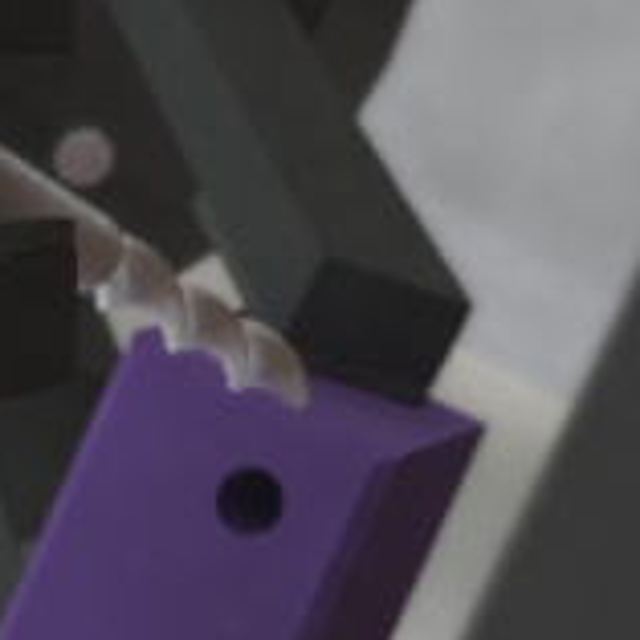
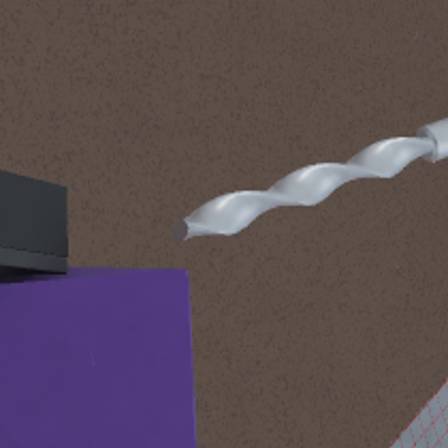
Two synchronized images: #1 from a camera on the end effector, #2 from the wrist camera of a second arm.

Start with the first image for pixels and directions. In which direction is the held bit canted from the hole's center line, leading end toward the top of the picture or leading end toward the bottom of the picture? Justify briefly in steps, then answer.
Leading end at (285, 381)
30 mm back along its center line: (67, 241)
If it were straight, that would be at (69, 437)
The difference has a component of 189.3 px toward the top of the picture
At about 22.65 px/mm, that's 189.3 / 22.65 = 8.4 mm
Its tail end leans asin(8.4 / 30) = 16° that way, so its leading end points toward the bottom of the picture
Answer: Down

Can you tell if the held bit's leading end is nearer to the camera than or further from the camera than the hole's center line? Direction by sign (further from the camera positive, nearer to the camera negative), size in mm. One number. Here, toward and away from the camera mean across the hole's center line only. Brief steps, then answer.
The first image: leading end at (285, 381), hole at (249, 501)
The second image: leading end at (179, 231), hole at (123, 332)
Let g be the gap along the axis, d the offset away from the first image's camera, and s the offset downward in the first image
s ≈ -5.5 mm
In the first image it looks -3.5 mm out along the axis: 0.33 g + 0.94 d + 0.04 s = -3.5
In the second image it looks 5.6 mm out along the axis: 0.81 g + 0.41 d - 0.43 s = 5.6
Solving: g = 7.0 mm, d = -5.9 mm
Answer: -5.9
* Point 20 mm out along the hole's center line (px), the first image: (115, 548)
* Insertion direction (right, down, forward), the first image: [0.08, 0.04, 1.00]
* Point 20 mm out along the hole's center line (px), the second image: (303, 312)
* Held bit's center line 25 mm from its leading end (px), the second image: (403, 152)
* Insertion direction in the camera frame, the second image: [-0.61, 0.06, -0.79]
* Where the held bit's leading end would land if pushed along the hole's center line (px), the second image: (112, 236)
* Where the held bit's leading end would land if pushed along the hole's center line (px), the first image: (327, 371)

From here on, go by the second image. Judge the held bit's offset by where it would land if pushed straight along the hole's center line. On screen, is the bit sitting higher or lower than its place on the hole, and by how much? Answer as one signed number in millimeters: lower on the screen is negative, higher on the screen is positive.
+8.1 mm

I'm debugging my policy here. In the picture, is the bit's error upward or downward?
Upward
